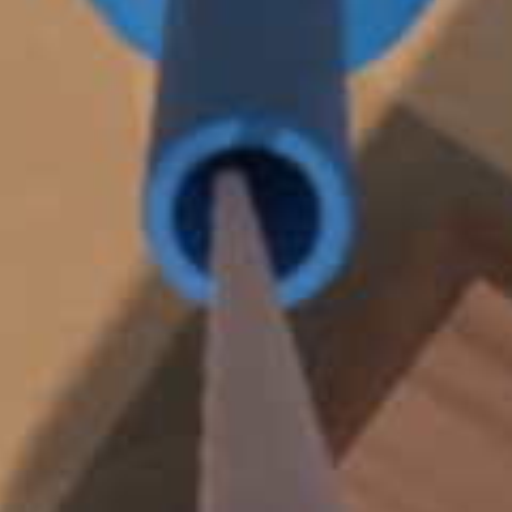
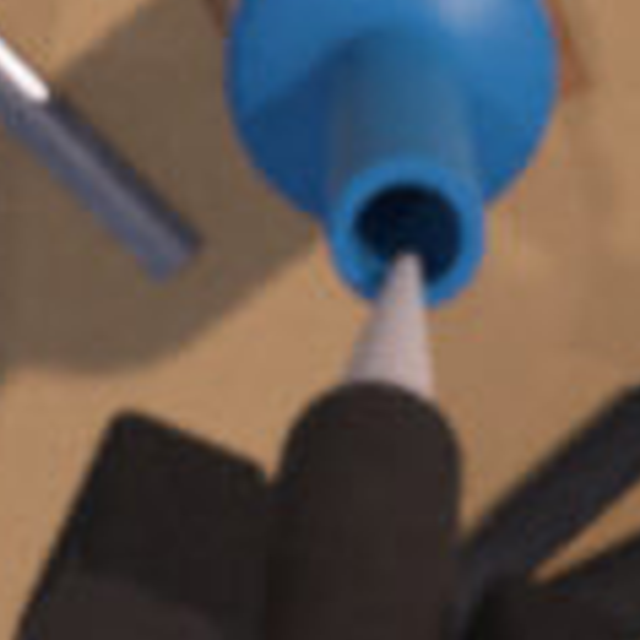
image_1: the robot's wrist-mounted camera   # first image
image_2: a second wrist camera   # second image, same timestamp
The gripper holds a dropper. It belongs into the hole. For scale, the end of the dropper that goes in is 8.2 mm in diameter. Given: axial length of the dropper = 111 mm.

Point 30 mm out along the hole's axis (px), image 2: (418, 352)
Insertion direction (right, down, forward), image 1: [0.00, -0.63, 0.78]

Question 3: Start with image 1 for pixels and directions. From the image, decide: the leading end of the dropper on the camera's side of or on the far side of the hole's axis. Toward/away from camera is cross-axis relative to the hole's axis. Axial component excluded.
Camera's side

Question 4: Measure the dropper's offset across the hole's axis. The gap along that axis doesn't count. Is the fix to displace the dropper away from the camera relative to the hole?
Yes
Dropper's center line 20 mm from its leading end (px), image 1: (250, 346)
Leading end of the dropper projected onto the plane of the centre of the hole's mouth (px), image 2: (406, 265)
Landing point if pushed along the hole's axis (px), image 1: (230, 184)
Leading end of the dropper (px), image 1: (230, 185)
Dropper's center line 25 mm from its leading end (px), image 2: (391, 352)
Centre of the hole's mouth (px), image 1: (246, 217)
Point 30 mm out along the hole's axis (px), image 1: (236, 480)

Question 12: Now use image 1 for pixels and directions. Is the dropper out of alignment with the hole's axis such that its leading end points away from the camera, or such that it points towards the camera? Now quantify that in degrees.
0°
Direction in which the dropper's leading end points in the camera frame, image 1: [-0.07, -0.63, 0.78]
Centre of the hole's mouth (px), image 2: (406, 237)
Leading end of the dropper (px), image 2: (406, 266)

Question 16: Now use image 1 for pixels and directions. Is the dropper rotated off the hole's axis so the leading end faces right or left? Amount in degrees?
4° left

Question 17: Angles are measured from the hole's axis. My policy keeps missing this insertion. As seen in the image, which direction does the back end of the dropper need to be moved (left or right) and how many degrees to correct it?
Left, 4 degrees
